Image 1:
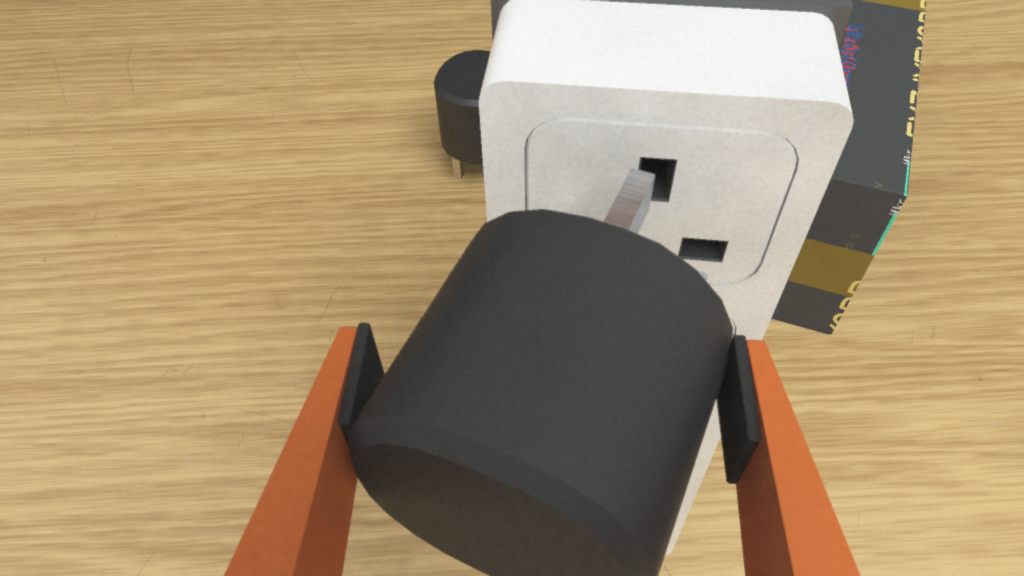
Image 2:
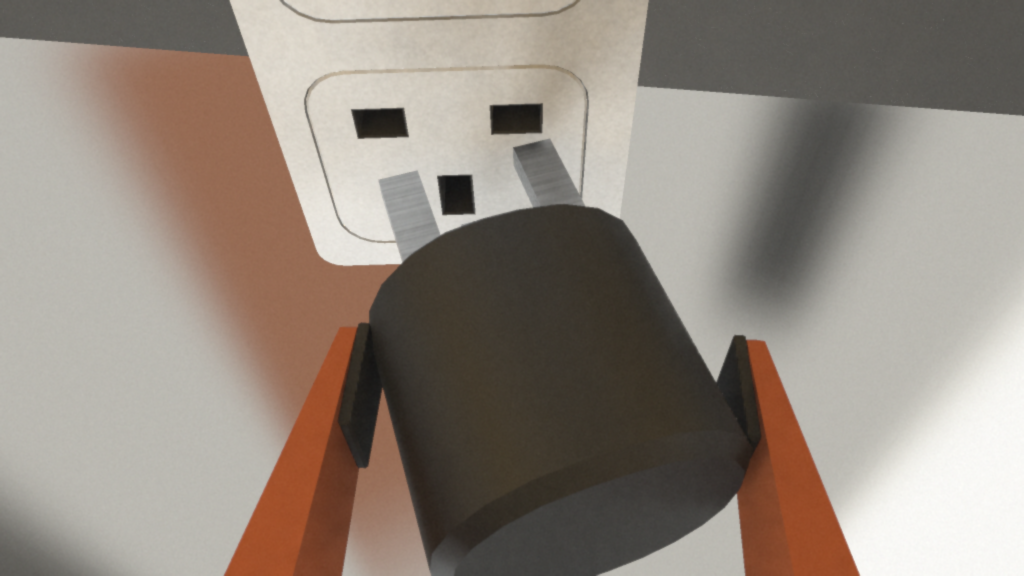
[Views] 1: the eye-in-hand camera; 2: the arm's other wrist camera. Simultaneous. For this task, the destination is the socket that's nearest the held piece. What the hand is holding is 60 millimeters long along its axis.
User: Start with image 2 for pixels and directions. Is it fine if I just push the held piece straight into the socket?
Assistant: Not yet. Tilt the held piece's tail end 17 degrees left, pivoting on its tip. Move the held piece 3 mm left and 4 mm closer to the camera. Then slide it straight in.
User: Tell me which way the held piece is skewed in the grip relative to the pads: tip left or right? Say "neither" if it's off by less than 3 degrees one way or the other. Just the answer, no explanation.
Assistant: Left
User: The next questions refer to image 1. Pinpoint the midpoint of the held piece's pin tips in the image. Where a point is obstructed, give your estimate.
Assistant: x=636, y=219
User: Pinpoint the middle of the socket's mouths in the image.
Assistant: x=649, y=210
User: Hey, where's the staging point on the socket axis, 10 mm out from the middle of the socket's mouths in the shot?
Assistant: x=648, y=252
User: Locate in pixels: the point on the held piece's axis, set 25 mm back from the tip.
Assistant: x=583, y=328
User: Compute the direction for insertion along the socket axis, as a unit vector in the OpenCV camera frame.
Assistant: [0.13, -0.79, 0.60]
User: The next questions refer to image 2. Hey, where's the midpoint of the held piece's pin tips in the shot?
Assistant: x=469, y=206
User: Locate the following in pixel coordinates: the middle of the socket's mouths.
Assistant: x=453, y=164
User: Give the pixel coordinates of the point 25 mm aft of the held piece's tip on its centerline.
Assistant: x=515, y=320
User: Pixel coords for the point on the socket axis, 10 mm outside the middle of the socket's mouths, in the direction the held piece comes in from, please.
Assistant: x=451, y=207
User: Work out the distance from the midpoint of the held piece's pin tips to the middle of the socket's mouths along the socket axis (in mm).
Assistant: 6
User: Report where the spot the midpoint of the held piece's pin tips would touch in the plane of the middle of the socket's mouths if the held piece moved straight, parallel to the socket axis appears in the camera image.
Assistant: x=470, y=180
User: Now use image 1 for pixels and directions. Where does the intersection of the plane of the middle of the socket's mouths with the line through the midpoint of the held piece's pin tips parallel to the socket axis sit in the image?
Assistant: x=637, y=193
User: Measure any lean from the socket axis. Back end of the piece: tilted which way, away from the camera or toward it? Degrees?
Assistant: Toward the camera, 2°
